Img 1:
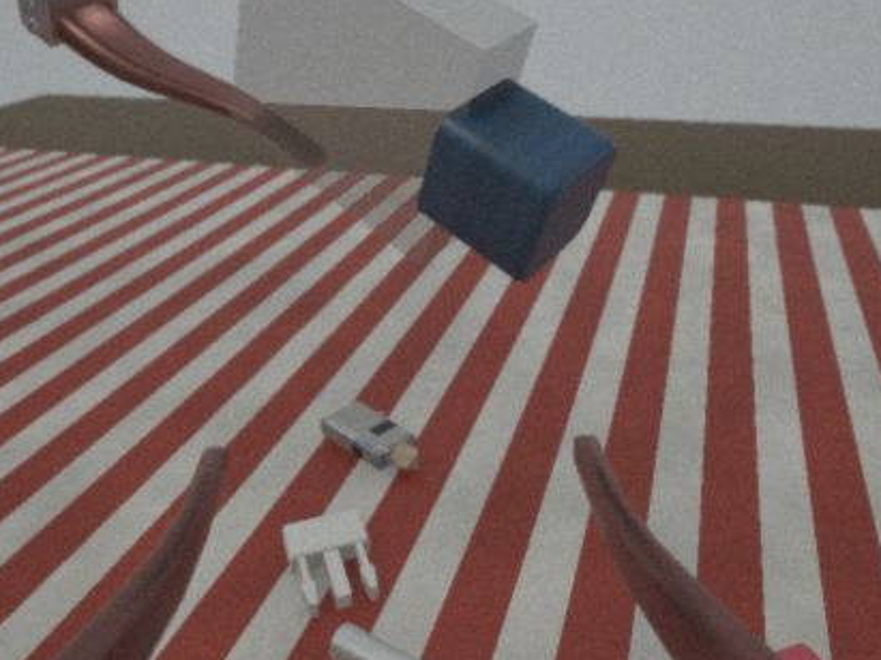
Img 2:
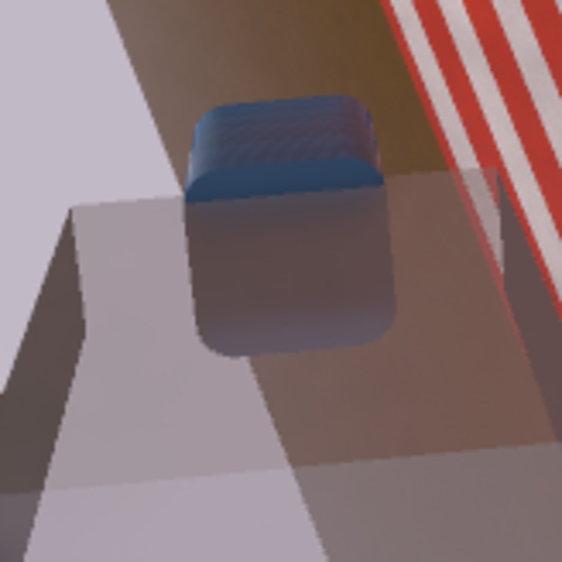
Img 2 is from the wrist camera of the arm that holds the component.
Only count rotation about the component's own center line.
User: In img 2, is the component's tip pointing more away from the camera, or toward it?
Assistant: Away

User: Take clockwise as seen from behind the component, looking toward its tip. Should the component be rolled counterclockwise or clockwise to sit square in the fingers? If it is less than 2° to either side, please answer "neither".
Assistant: Clockwise
